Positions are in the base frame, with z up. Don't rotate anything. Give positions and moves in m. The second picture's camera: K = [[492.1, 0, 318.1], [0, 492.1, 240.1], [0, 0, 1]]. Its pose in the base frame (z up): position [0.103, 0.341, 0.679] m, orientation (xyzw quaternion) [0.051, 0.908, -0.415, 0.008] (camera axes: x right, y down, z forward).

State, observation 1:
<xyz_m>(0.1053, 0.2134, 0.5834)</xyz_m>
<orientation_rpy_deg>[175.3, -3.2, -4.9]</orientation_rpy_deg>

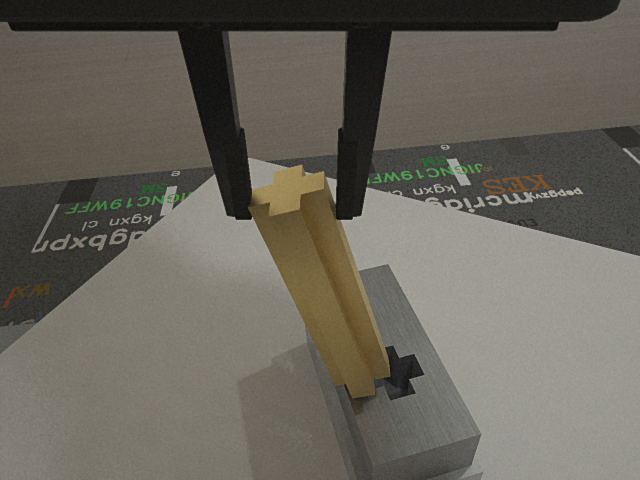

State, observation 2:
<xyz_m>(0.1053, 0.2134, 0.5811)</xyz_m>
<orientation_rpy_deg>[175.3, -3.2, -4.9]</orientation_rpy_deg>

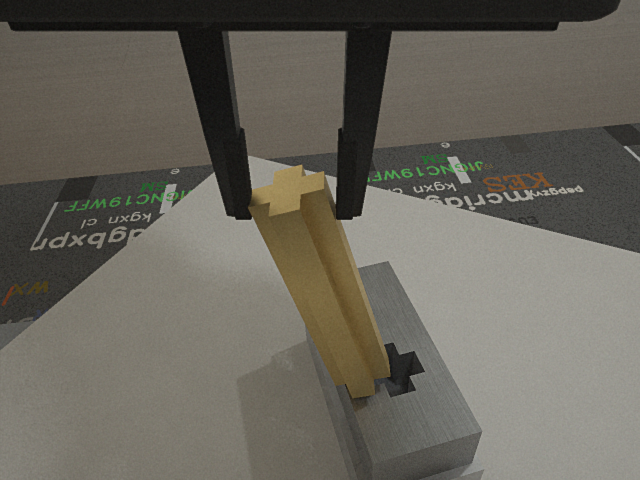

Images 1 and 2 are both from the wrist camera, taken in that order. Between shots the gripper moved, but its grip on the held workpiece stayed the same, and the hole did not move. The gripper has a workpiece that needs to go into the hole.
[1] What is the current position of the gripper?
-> (0.1053, 0.2134, 0.5811)
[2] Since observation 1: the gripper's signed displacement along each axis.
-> (0.0000, 0.0000, -0.0023)
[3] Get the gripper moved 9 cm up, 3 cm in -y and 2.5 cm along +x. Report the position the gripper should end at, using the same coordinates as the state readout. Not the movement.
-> (0.1303, 0.1834, 0.6711)
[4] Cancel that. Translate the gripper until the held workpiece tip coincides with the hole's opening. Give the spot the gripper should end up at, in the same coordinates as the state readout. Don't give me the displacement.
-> (0.0915, 0.2114, 0.5780)
